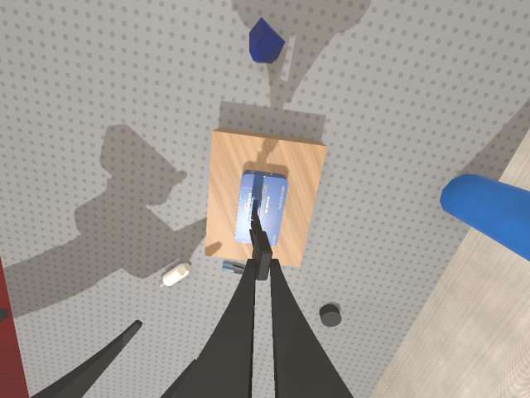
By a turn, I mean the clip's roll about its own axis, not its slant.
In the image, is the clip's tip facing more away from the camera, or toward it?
away

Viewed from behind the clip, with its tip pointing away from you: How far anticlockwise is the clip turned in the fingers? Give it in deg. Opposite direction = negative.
-9
